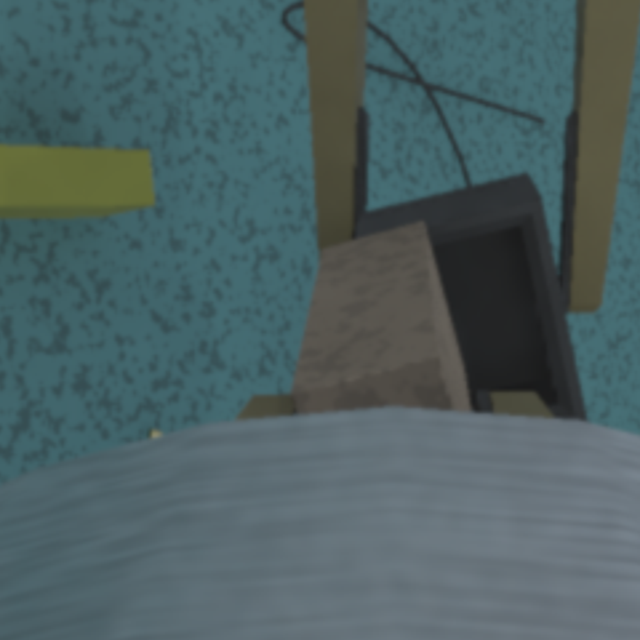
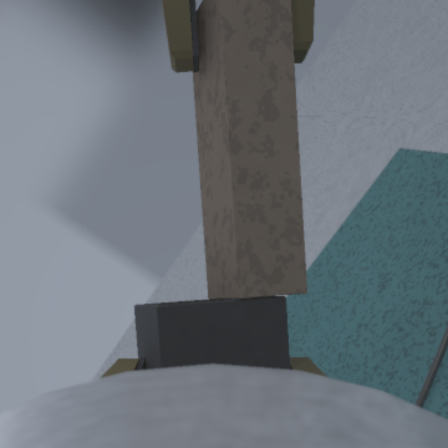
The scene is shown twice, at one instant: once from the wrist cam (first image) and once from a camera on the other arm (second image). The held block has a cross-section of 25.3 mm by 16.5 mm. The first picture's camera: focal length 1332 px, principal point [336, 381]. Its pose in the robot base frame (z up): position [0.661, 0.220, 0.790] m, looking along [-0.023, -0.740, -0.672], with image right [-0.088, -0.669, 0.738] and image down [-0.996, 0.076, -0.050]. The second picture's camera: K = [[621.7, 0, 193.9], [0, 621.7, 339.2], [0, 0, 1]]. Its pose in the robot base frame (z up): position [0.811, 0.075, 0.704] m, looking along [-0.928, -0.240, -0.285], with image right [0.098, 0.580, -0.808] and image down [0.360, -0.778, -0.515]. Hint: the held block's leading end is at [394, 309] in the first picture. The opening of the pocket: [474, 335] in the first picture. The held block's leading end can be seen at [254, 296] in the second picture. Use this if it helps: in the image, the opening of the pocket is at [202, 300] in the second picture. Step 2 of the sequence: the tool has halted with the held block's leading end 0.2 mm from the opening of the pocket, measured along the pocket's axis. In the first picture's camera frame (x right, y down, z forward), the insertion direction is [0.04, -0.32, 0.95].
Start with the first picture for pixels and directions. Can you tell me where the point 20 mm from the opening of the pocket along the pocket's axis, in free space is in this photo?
[482, 374]

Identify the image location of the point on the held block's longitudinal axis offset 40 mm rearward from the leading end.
[394, 391]

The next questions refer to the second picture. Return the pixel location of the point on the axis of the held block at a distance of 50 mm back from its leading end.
[241, 88]

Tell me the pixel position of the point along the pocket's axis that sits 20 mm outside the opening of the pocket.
[196, 221]

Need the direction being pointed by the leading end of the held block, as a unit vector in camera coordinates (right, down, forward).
[0.07, 0.99, 0.08]

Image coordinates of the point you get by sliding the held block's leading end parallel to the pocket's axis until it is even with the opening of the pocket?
[254, 297]

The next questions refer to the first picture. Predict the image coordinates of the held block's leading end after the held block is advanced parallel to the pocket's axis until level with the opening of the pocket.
[394, 309]

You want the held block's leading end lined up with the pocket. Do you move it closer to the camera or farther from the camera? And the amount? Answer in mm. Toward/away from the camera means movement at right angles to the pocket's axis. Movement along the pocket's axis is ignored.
Farther, 5.8 mm

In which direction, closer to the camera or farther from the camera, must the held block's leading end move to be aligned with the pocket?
Farther

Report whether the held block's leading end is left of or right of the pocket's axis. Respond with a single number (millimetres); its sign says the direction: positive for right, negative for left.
-12.3

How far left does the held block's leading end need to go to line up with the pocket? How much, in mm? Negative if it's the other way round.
-12.3

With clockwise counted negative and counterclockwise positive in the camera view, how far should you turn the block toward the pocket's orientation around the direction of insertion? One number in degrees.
-2°

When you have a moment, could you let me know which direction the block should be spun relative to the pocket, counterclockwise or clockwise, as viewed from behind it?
Clockwise

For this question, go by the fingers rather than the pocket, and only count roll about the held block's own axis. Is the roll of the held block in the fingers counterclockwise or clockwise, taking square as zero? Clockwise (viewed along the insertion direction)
Counterclockwise
